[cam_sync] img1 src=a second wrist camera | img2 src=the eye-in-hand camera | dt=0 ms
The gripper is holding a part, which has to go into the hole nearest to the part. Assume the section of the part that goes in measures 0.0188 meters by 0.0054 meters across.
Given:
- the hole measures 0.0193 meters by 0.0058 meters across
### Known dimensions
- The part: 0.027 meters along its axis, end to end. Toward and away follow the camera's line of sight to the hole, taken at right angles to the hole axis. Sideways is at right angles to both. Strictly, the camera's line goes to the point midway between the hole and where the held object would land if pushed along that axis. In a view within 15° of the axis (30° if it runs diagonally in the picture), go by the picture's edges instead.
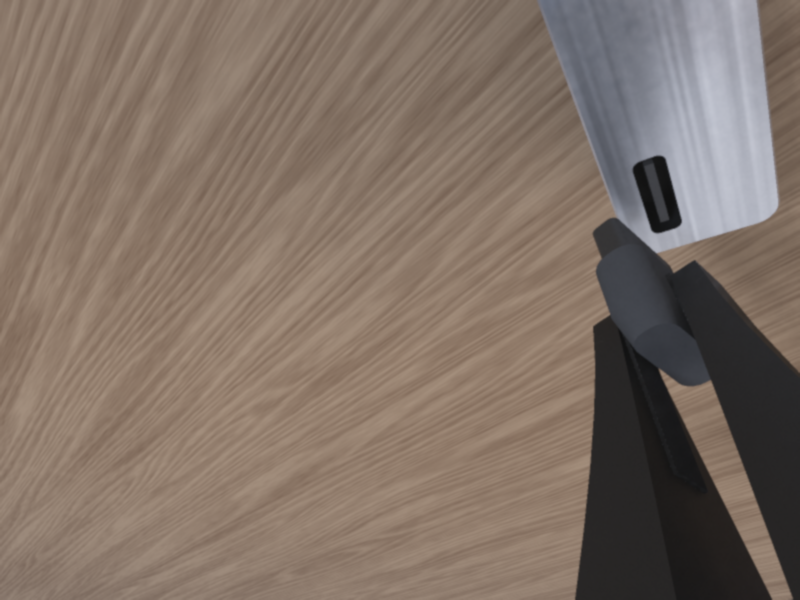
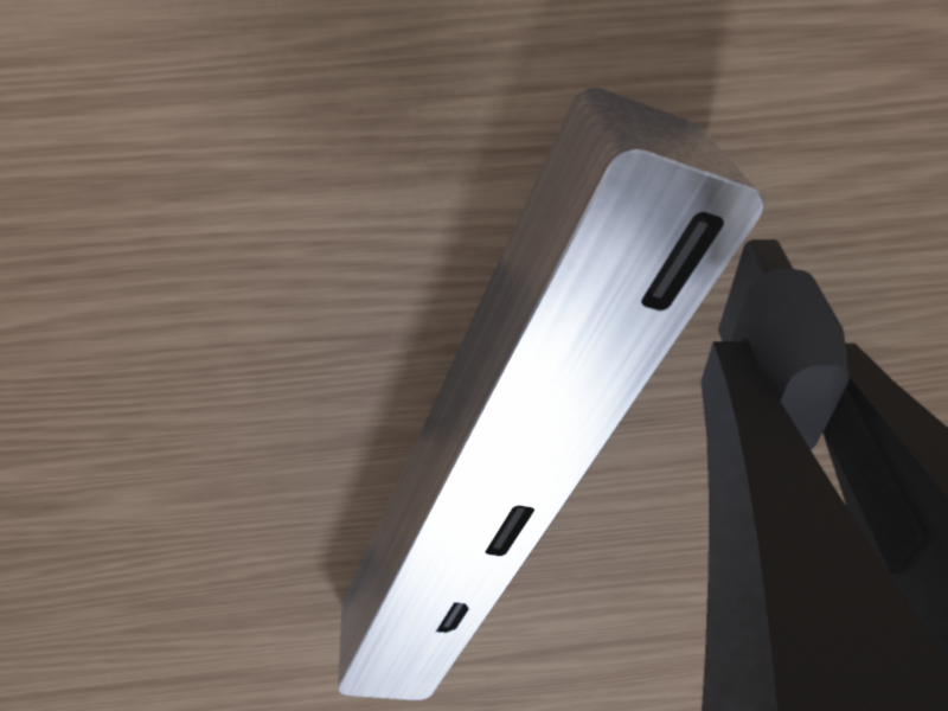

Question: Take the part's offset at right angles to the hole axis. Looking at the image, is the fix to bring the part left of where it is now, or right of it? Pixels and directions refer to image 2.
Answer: The fix is to bring it left.
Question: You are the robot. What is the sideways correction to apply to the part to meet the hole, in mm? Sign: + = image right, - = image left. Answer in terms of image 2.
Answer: -6.3 mm
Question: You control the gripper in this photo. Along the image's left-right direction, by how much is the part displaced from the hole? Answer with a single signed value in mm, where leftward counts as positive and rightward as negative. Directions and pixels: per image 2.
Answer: -6.3 mm
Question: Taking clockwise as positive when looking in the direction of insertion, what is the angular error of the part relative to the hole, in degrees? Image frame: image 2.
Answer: -21°
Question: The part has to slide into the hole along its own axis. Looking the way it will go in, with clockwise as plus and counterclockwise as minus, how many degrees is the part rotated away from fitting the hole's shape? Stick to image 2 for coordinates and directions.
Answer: -21°
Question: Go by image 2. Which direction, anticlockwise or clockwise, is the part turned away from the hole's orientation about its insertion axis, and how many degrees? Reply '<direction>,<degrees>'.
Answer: anticlockwise,21
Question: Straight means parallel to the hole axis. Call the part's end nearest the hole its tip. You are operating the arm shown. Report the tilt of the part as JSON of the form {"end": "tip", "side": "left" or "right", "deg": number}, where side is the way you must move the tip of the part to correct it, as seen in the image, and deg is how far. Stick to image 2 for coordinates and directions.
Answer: {"end": "tip", "side": "left", "deg": 7}
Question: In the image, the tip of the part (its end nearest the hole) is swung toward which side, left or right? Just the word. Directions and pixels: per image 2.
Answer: right
